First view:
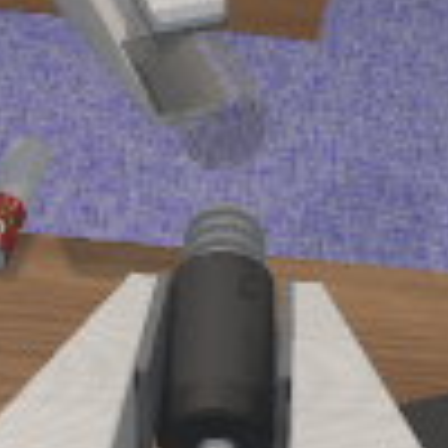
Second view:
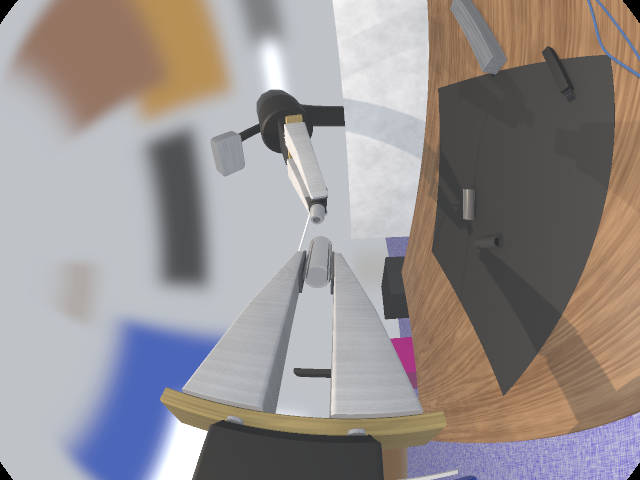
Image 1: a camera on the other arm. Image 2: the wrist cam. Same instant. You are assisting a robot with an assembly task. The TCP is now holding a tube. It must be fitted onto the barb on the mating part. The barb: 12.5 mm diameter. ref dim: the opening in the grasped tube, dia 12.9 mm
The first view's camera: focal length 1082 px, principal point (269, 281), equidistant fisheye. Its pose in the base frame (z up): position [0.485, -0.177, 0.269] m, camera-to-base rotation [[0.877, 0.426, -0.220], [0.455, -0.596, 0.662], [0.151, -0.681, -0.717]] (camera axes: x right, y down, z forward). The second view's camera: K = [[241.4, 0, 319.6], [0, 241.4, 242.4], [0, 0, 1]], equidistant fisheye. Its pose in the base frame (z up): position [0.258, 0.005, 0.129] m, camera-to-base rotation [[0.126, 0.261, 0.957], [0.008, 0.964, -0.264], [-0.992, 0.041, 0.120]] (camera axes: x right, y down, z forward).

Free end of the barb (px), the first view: (224, 224)
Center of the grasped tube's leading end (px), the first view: (230, 135)
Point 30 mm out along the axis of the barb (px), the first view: (229, 108)
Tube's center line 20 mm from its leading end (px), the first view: (194, 72)
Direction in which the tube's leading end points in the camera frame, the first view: [0.37, 0.69, -0.62]
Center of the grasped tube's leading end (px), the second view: (320, 246)
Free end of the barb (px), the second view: (316, 219)
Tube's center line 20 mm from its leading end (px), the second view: (319, 259)
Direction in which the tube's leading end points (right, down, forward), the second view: [0.06, -0.43, 0.90]
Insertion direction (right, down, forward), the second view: [0.04, -0.73, 0.68]
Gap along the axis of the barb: 28 mm
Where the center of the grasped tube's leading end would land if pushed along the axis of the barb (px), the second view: (322, 220)
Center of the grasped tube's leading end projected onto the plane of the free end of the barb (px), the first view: (226, 245)
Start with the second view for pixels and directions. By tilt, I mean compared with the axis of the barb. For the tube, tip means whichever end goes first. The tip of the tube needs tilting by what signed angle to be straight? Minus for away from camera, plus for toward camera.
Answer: +21°
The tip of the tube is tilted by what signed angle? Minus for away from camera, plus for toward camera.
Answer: -21°
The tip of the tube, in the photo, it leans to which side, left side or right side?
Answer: right
